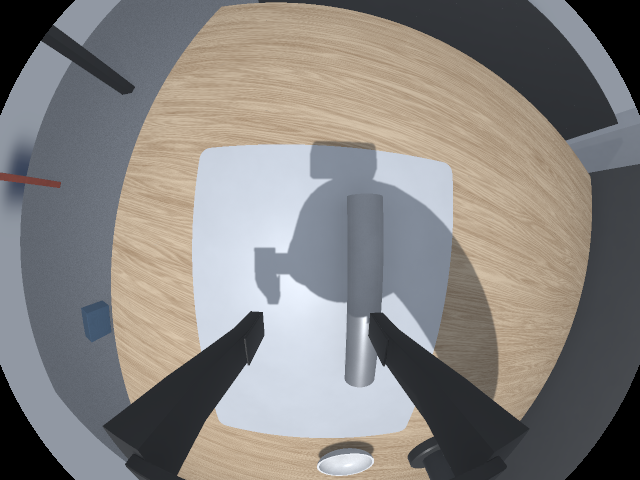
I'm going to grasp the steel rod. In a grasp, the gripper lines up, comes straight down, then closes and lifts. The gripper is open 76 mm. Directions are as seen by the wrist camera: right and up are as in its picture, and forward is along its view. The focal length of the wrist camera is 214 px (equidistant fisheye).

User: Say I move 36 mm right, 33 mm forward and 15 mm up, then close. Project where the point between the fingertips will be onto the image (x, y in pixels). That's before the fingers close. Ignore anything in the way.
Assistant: (359, 293)

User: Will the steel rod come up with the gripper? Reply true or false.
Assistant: true

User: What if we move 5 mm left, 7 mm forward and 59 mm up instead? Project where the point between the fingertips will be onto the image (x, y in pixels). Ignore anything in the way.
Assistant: (309, 243)

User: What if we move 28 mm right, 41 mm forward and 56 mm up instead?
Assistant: (349, 245)
